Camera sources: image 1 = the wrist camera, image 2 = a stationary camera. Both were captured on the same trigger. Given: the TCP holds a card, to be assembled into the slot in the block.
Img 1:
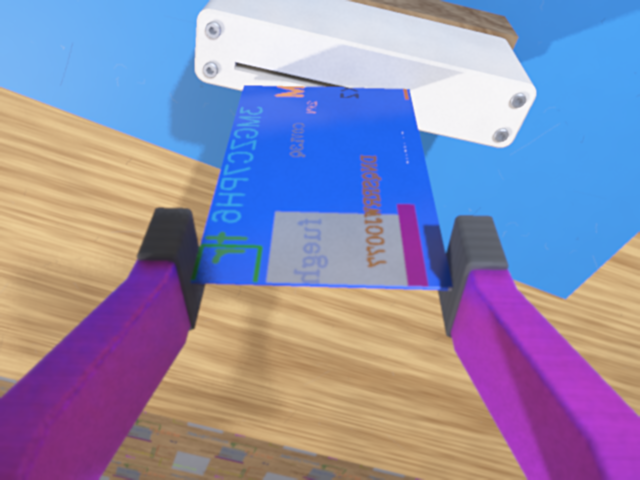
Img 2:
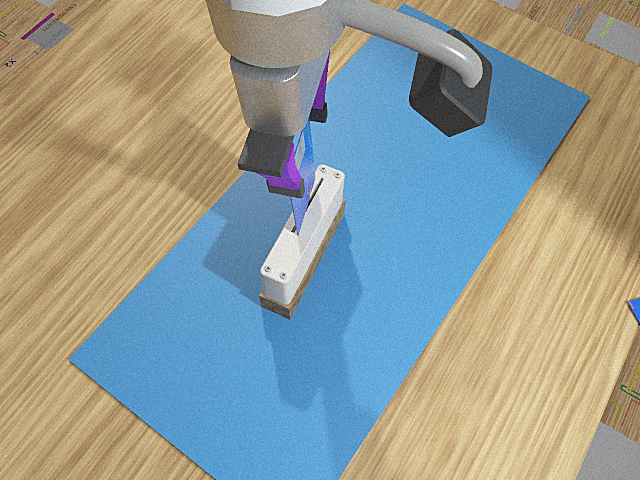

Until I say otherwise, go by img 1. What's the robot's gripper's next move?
Swing the card's tail end 3 deg left and 3 deg to the near side, pivoting on its tip. Roll it 11 deg clockwise, as seen from its tail end. Shift the card 2.8 mm left. Then slide it straight in.
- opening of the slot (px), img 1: (318, 84)
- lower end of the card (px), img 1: (326, 87)
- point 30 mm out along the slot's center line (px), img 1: (311, 128)
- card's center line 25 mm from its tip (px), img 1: (325, 128)
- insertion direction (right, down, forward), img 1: [0.07, -0.64, 0.76]
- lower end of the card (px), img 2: (306, 206)
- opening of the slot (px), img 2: (308, 204)
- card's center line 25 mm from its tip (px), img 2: (304, 190)
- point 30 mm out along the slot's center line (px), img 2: (308, 183)
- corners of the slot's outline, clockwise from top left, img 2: (321, 177), (324, 178), (294, 233), (290, 231)
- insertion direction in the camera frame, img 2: [-0.02, 0.46, 0.89]
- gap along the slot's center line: 1.4 mm
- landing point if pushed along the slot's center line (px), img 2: (306, 207)
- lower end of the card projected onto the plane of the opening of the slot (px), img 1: (326, 86)

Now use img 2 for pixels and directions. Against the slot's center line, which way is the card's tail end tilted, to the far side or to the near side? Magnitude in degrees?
near side, 2 deg

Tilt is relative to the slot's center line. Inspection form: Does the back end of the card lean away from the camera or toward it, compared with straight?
The back end leans 2° toward the camera.
